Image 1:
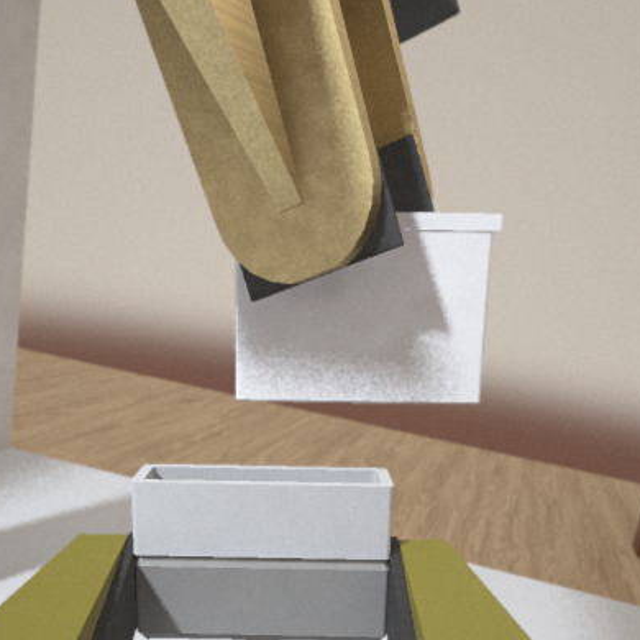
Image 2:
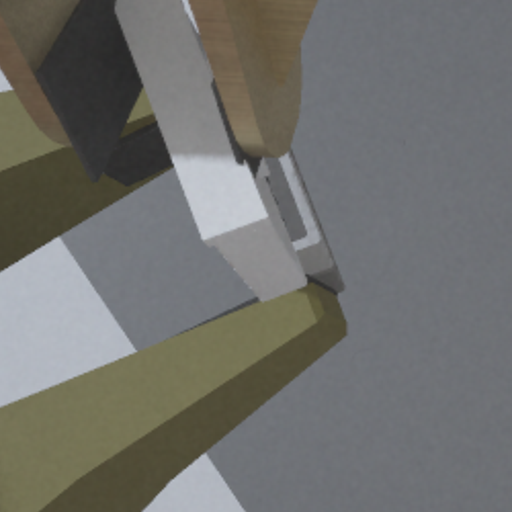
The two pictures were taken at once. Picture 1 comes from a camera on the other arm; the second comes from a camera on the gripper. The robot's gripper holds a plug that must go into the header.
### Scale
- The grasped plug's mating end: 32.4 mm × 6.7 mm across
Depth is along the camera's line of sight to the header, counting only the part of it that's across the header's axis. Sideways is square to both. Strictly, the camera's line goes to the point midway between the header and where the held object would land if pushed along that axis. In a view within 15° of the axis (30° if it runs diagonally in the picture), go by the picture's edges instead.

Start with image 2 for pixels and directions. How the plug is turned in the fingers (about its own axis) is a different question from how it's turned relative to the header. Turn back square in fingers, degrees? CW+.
+26°
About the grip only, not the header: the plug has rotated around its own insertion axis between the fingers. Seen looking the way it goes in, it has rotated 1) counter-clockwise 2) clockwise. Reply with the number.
1
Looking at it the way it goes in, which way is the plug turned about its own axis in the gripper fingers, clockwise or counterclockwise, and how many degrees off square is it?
26° counterclockwise
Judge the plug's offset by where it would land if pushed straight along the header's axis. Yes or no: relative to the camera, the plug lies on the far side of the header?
No
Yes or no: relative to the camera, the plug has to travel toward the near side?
No
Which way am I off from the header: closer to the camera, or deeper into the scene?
Closer to the camera.
